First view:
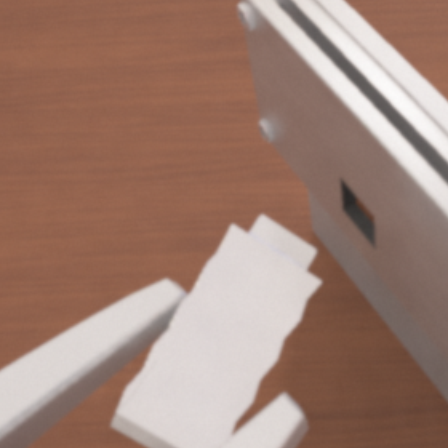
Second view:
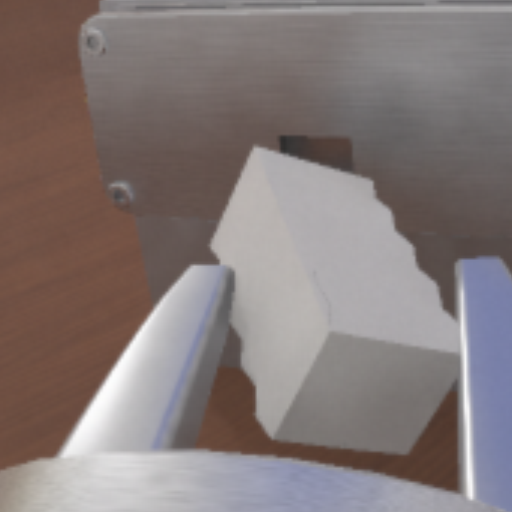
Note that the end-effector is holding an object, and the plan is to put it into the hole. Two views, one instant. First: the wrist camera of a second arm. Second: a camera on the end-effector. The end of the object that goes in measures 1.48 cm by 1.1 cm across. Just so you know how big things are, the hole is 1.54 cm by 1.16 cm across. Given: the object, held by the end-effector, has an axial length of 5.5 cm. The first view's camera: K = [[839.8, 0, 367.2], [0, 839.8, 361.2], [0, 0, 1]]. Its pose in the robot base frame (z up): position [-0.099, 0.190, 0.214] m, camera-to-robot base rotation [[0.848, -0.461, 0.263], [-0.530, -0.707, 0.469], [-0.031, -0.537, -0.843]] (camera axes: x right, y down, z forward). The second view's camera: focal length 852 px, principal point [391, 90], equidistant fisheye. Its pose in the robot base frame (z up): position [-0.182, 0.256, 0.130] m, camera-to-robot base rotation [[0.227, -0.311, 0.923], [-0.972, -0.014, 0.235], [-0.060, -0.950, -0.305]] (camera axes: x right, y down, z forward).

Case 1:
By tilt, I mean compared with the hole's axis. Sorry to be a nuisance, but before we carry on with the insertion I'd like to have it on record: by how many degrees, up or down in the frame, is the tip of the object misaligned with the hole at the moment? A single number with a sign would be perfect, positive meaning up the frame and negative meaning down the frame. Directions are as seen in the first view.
+29°

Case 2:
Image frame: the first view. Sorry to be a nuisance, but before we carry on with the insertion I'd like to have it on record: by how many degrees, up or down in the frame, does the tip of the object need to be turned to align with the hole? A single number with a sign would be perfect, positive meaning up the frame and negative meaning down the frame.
-29°

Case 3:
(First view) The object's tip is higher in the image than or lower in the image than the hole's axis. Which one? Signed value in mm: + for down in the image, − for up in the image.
-1.9

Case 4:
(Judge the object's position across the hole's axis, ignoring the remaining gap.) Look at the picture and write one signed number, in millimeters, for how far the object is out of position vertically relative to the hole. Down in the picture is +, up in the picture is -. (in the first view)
-1.9 mm

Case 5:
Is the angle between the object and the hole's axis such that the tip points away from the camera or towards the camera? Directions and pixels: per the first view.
away

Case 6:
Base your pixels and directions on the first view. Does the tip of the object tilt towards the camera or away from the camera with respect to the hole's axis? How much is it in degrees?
15 degrees away

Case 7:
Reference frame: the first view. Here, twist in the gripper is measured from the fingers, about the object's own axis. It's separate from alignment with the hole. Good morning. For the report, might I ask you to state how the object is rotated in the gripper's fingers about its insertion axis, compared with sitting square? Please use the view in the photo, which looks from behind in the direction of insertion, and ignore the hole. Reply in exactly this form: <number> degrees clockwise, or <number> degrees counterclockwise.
32 degrees clockwise

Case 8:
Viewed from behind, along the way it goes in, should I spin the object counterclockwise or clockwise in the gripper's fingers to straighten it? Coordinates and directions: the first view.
counterclockwise

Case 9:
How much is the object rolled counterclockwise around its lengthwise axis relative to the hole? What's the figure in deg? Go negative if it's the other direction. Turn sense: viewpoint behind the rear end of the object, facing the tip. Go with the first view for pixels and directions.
-30
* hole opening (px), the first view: [357, 213]
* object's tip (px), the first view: [283, 240]
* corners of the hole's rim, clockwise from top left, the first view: [339, 176], [374, 217], [375, 249], [342, 210]
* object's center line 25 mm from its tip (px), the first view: [229, 328]
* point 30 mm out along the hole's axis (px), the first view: [246, 267]
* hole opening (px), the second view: [316, 163]
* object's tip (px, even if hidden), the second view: [281, 190]
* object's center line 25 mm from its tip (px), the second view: [315, 269]
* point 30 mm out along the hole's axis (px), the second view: [263, 230]
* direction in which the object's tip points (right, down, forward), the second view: [-0.32, -0.40, 0.86]
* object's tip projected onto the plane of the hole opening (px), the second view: [315, 149]
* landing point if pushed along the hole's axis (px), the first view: [357, 204]

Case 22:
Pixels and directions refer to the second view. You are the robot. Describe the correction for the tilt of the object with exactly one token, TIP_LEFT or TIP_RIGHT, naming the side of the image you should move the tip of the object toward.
TIP_RIGHT

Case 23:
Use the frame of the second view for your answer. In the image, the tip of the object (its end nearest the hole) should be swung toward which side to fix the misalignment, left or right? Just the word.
right

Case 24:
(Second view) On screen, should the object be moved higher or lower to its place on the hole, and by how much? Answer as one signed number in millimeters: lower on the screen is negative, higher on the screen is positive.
-2.9 mm

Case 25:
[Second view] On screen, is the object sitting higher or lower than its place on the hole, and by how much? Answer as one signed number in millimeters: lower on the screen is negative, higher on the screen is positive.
+2.9 mm
